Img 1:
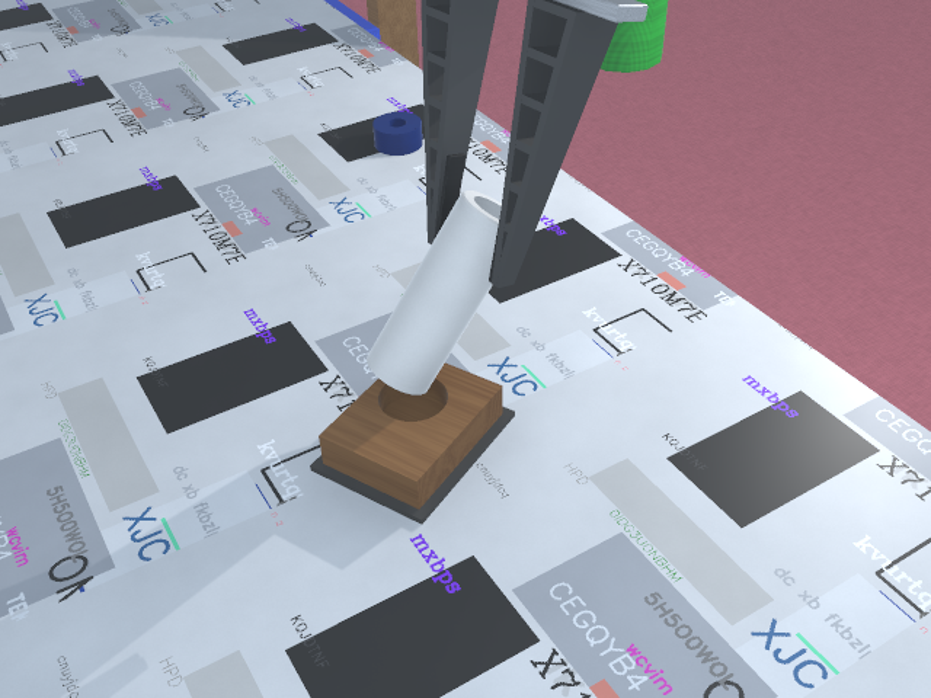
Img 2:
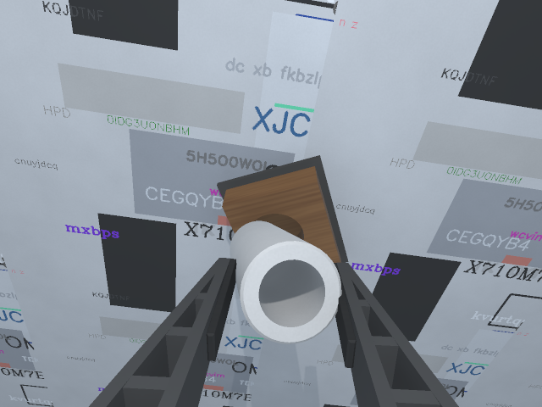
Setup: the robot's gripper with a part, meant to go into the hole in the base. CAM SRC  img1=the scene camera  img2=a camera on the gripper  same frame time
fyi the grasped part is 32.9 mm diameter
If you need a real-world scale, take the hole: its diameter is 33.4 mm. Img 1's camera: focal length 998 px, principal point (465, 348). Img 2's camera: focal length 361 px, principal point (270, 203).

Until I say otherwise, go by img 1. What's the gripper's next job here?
Tilt the part's tail end 32° left and 10° to the near side, pivoting on its tip. Move the part 6.3 mm right and 7.0 mm to the near side. Then guide it straight in.
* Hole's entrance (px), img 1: (413, 397)
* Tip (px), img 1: (397, 372)
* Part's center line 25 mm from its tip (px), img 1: (422, 331)
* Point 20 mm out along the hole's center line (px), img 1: (410, 365)
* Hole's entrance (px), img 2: (275, 237)
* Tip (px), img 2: (258, 249)
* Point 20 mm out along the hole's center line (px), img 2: (275, 260)
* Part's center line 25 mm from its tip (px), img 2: (264, 257)
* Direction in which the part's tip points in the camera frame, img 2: [-0.15, -0.02, 0.99]
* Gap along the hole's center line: 10.3 mm
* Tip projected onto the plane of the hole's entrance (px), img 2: (259, 238)
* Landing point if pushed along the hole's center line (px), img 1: (399, 388)
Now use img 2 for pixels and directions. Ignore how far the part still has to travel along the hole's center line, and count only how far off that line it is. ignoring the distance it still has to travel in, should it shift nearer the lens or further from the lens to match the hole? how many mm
nearer the lens, 1.8 mm
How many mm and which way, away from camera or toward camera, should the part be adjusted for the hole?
1.8 mm toward the camera.
